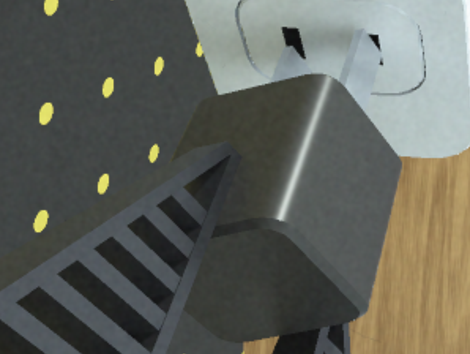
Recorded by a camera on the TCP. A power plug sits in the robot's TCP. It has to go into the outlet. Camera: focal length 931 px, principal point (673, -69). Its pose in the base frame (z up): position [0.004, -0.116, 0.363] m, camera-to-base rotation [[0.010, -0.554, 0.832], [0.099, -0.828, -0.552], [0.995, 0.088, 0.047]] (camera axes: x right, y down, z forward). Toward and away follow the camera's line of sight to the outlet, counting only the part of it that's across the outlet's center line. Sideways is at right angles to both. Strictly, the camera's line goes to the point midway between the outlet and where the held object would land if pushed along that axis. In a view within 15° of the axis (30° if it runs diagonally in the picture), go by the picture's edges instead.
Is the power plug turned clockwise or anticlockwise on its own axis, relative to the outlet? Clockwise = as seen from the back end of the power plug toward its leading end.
Anticlockwise
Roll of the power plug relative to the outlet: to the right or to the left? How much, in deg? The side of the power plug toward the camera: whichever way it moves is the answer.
Left, 22°
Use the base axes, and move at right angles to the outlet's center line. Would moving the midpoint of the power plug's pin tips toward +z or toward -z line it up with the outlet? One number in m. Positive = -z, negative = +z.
+0.0003
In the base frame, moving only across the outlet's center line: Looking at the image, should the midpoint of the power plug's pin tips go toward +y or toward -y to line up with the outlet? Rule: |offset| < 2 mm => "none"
none
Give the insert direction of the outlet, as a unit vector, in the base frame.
[0.99, 0.13, 0.00]
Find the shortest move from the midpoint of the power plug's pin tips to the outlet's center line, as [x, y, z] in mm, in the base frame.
[0.0, 0.0, -0.3]
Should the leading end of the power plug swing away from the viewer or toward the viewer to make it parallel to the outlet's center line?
Toward
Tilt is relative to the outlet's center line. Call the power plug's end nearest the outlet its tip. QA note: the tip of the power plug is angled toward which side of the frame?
Left
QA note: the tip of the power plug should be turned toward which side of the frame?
Right
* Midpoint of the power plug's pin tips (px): (333, 49)
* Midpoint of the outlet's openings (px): (333, 46)
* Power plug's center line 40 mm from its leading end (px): (255, 273)
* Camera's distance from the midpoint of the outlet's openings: 16.3 cm
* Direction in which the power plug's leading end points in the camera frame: [-0.03, -0.63, 0.78]
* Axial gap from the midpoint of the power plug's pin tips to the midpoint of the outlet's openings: 0.0007 m
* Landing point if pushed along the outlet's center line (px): (335, 46)
